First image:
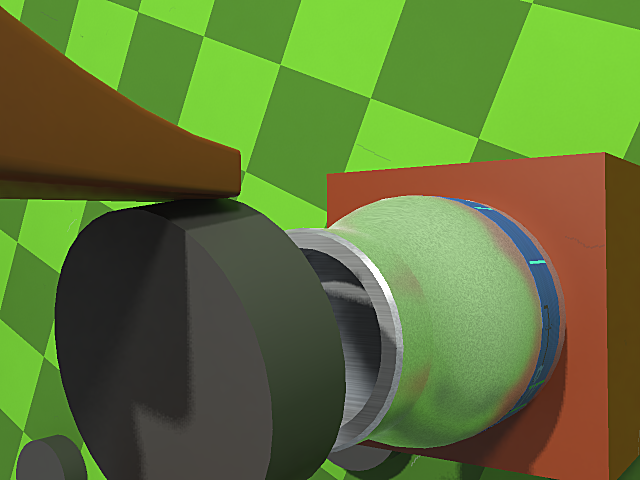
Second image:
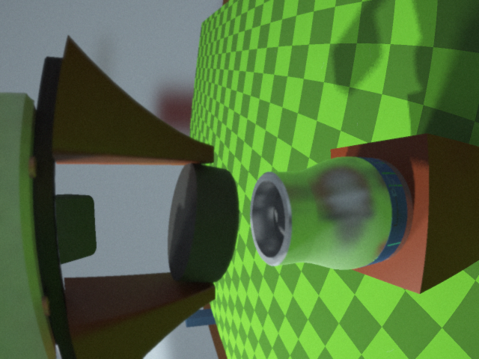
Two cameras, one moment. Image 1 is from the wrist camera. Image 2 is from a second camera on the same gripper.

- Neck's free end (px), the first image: [300, 340]
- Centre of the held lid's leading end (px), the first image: [226, 346]
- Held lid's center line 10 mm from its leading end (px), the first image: [163, 369]
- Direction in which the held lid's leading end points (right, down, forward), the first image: [0.64, -0.16, 0.75]
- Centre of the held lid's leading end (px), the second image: [215, 225]
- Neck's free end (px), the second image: [266, 219]
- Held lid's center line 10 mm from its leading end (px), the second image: [185, 221]
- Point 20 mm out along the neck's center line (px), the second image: [210, 222]
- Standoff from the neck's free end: 18.0 mm
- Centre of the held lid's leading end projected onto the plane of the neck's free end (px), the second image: [264, 222]
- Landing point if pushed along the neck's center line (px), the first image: [309, 331]
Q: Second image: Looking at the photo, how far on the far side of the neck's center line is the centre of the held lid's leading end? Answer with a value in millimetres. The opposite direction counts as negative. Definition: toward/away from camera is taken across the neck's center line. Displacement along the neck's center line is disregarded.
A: 1.7
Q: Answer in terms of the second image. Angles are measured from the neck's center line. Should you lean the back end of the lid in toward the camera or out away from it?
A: away
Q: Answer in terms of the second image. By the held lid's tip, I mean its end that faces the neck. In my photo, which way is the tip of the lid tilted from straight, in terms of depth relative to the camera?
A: Away from the camera
